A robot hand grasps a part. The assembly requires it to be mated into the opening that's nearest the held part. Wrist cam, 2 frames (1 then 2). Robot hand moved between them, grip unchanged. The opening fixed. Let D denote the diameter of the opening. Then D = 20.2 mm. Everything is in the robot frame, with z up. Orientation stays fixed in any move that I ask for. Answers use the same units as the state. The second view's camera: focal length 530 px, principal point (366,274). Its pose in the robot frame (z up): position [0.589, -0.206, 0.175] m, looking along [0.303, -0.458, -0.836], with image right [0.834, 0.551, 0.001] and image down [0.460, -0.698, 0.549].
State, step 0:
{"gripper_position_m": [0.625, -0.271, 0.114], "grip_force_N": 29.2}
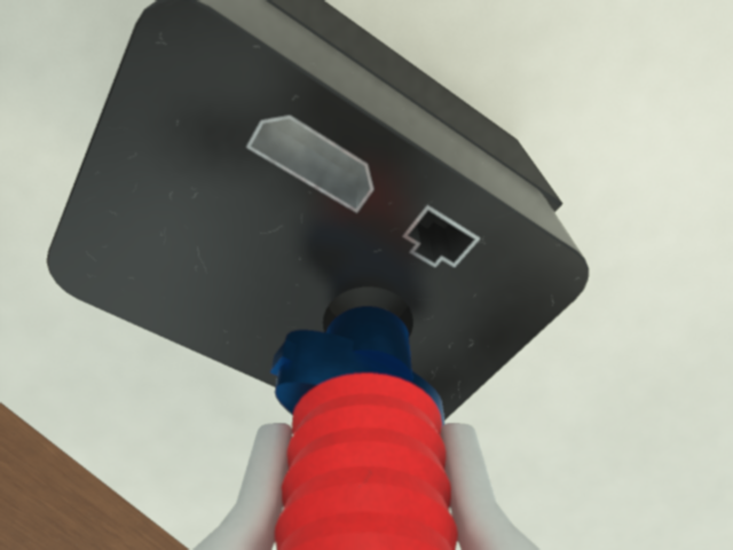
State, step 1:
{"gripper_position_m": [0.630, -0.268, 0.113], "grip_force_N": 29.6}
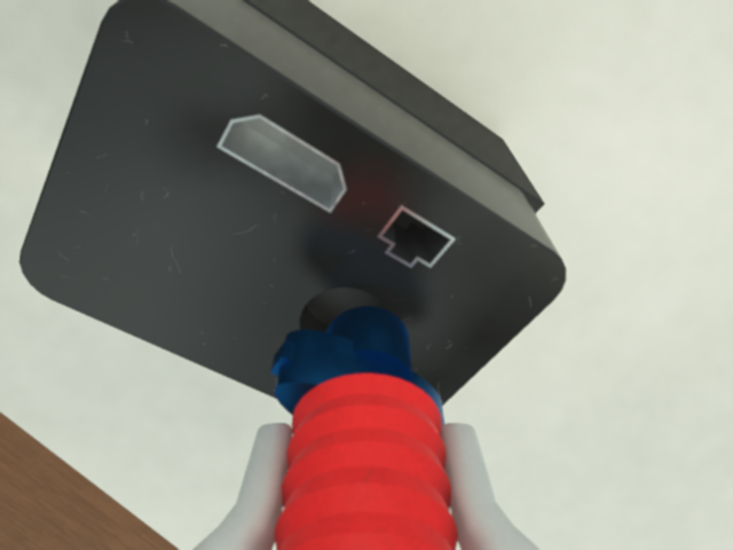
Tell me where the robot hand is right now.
[0.630, -0.268, 0.113]
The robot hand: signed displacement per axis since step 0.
[0.005, 0.003, -0.001]
